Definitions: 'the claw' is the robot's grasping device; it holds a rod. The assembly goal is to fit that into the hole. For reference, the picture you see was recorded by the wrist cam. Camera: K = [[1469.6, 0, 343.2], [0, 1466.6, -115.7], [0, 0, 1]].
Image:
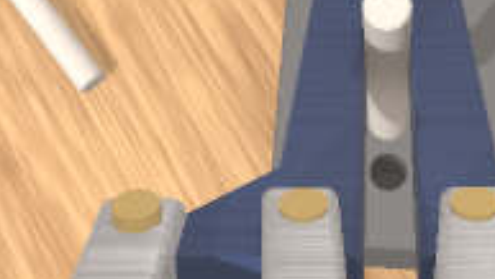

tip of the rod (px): [387, 121]
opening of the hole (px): [388, 171]
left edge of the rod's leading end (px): [368, 121]
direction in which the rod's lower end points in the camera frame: [0.03, 0.38, 0.92]
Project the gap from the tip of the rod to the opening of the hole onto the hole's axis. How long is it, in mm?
Hard to tell from nearly end-on: roughly 11 to 35 mm. A look from the side would settle it.
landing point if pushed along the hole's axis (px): [388, 154]
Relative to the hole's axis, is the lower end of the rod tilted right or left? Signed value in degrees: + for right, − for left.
0
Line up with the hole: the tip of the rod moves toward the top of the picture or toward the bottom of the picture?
down
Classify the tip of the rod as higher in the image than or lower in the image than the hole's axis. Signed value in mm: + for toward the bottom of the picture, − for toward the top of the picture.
-2.7
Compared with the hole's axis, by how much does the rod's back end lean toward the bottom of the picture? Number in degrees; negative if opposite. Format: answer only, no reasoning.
-2
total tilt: 2°
